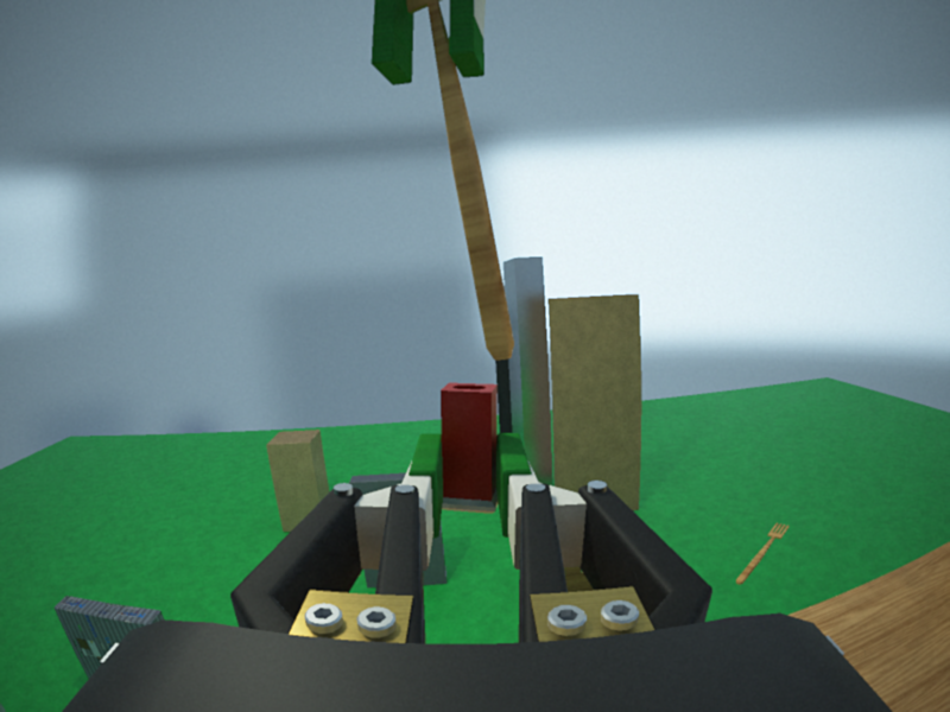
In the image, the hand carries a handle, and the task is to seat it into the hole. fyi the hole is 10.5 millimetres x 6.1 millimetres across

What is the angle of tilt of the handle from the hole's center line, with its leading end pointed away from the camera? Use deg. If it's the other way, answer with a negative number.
-2
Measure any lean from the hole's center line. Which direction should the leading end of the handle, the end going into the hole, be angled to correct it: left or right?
left
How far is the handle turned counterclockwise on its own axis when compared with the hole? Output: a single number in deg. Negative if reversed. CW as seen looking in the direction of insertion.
-15
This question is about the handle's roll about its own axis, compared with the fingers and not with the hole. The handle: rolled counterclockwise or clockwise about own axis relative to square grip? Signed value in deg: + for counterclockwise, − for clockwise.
-15
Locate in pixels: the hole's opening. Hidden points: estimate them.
(469,387)
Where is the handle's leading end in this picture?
(502,358)
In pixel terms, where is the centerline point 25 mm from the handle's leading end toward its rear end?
(487,278)
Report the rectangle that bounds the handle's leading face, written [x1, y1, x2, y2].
[494, 357, 510, 360]
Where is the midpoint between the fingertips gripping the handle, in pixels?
(429,69)
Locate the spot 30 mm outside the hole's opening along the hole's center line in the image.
(468,291)
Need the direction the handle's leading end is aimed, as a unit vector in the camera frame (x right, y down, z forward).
[0.18, 0.98, 0.12]
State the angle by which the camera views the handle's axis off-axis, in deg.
82
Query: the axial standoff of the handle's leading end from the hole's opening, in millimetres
9
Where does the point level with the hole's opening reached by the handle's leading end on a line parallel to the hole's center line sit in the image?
(502,388)
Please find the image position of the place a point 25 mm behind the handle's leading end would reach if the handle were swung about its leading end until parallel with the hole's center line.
(502,277)
